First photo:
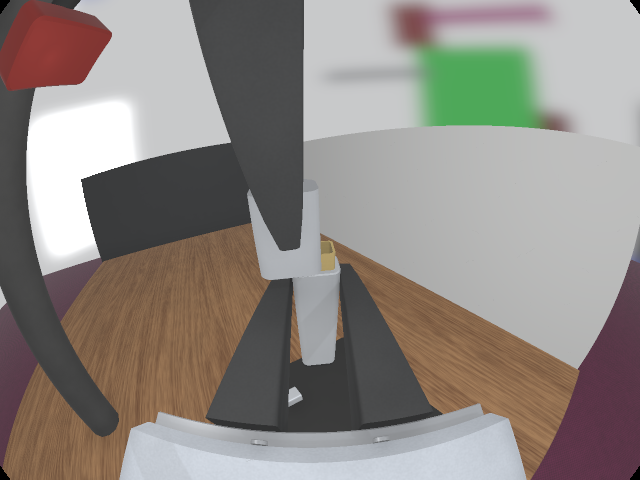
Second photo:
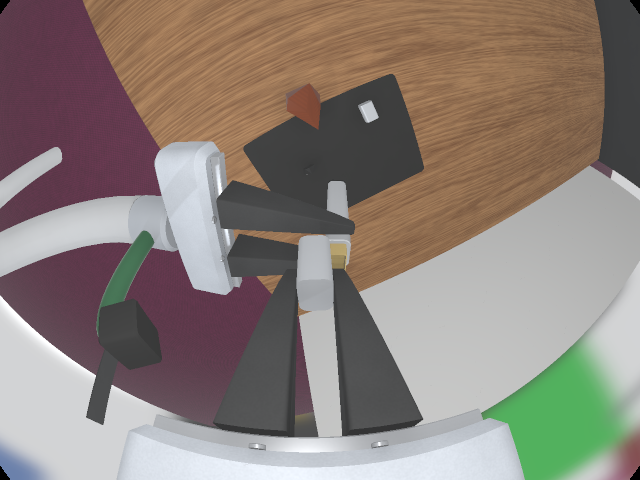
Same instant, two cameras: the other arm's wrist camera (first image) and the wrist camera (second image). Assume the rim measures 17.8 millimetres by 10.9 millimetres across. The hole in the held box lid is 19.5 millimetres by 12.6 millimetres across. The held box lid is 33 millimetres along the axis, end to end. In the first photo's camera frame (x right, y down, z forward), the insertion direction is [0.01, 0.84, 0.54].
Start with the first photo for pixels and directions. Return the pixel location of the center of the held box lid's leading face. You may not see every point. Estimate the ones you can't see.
(290,265)
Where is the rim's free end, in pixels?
(314,248)
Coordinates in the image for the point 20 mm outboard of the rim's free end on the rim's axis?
(313,208)
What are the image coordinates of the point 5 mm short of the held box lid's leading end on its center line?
(289,255)
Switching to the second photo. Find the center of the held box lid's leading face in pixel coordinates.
(314,251)
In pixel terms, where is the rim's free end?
(337,264)
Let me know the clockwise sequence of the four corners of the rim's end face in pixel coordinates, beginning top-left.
(328,253), (347,253), (345,274), (328,273)
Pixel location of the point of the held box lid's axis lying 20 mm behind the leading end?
(315,276)
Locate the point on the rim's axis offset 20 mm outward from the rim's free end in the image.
(337,289)
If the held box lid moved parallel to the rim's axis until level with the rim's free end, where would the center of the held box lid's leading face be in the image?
(314,249)
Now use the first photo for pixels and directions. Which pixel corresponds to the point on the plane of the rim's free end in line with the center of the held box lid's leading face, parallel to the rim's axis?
(291,269)
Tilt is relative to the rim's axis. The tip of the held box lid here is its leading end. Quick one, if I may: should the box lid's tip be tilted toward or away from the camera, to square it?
Away
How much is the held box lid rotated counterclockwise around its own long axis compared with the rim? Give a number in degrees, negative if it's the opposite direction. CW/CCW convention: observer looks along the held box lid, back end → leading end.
+2
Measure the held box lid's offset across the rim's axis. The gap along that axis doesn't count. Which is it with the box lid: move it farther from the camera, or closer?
Move it farther from the camera, 14 mm.
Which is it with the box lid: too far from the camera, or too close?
Too close to the camera, 14 mm.
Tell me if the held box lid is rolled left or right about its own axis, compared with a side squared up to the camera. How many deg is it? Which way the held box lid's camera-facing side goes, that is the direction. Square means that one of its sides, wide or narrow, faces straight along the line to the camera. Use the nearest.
1° left
